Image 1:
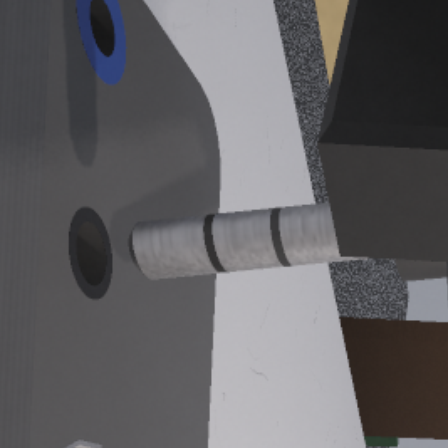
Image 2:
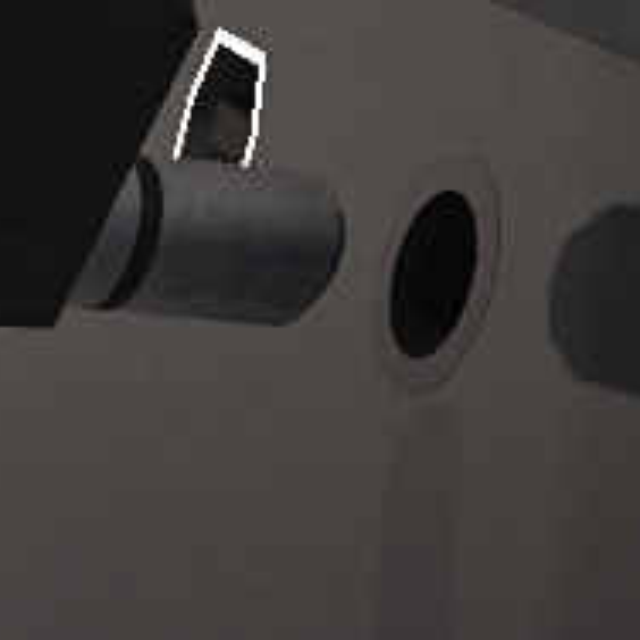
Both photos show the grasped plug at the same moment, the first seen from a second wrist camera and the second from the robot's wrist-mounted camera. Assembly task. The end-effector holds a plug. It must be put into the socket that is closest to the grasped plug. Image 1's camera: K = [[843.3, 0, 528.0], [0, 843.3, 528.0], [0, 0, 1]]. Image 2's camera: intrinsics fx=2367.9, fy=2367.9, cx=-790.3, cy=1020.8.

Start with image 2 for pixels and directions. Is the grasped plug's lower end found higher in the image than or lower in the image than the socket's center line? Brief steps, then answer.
Tip at (312, 251), socket at (432, 275)
Gap along the axis ≈ 5.7 mm
Pushed straight in, it lands at (442, 259)
Its miss has a component of 17.2 px toward the top of the picture
Scale that way ≈ 24.7 px/mm
Offset = 17.2 / 24.7 = 0.7 mm
Answer: higher
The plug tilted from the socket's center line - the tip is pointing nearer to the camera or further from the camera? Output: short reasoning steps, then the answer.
Tip at (312, 251)
10 mm back along its center line: (98, 230)
If it were straight, that would be at (83, 239)
The difference has a component of 11.8 px nearer to the camera
At about 8.5 px/mm, that's 11.8 / 8.5 = 1.4 mm
Its tail end leans asin(1.4 / 10) = 8° that way, so its tip points further from the camera
Answer: further
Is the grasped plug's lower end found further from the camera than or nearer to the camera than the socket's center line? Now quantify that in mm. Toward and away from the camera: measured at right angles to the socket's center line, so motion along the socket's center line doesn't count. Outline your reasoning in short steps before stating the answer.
Image 2: tip at (312, 251), socket at (432, 275)
Image 1: tip at (138, 251), socket at (91, 254)
Let g be the gap along the axis, d the offset away from image 2's camera, and s the offset downward in image 2
s ≈ -0.7 mm
In image 2 it looks 4.9 mm out along the axis: 0.89 g + 0.45 d = 4.9
In image 1 it looks -0.6 mm across the axis (down is positive): 1.0 d + 0.05 s = -0.6
Solving: g = 5.8 mm, d = -0.6 mm
Answer: nearer, 0.6 mm
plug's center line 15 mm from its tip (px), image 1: (267, 238)
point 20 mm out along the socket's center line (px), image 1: (266, 263)
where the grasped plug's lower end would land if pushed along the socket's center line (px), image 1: (88, 248)
